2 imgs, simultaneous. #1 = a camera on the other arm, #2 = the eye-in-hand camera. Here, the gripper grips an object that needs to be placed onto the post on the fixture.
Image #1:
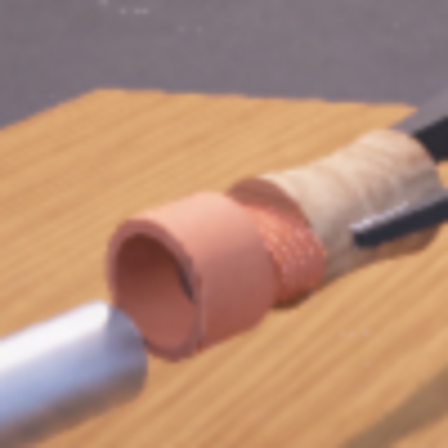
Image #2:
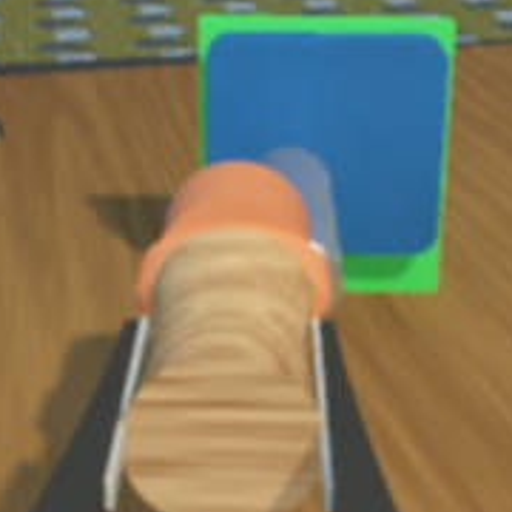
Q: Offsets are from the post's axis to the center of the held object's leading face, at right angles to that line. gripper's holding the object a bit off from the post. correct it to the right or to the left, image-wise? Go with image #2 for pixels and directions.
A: to the right
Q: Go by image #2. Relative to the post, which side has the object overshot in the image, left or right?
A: Left
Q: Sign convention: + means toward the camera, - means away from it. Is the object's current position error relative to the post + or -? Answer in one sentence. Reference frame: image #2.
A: The error is +.
